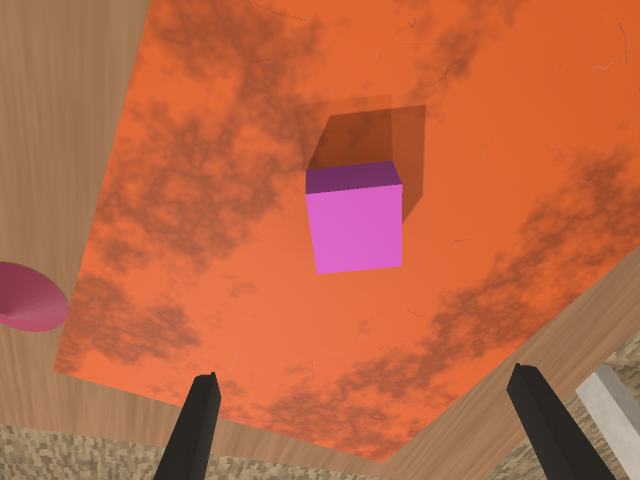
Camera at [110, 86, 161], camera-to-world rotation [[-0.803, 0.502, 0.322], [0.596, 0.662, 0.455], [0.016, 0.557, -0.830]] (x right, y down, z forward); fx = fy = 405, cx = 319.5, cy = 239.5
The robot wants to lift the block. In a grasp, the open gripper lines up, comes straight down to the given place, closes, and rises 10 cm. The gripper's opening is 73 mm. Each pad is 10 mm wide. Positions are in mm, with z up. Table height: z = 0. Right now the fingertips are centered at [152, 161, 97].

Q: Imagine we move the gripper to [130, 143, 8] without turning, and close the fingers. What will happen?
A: The fingers miss it, and close on air.
